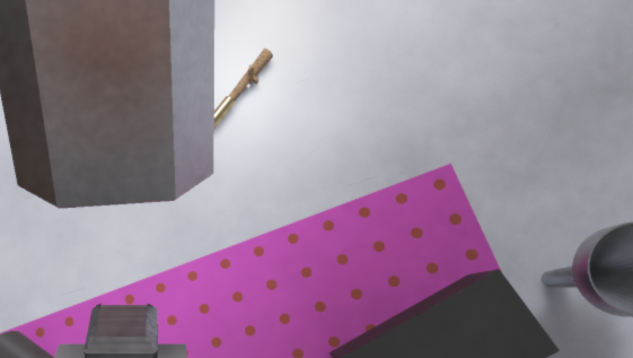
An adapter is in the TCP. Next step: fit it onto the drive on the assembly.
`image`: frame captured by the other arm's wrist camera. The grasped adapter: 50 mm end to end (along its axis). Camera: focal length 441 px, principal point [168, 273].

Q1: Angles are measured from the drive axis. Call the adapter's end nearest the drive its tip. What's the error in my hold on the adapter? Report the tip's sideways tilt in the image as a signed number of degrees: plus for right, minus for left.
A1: 2°
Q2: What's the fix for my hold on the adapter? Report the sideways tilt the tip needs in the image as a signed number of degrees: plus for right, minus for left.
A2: -2°
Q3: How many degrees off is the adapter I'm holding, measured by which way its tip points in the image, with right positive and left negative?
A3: 2°
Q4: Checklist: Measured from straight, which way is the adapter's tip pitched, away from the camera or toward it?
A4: The tip is pitched 9° toward the camera.
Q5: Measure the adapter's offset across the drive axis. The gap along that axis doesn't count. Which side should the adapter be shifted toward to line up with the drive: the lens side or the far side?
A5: the lens side
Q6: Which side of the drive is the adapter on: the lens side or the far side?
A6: the far side
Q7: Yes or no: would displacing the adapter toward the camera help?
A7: Yes
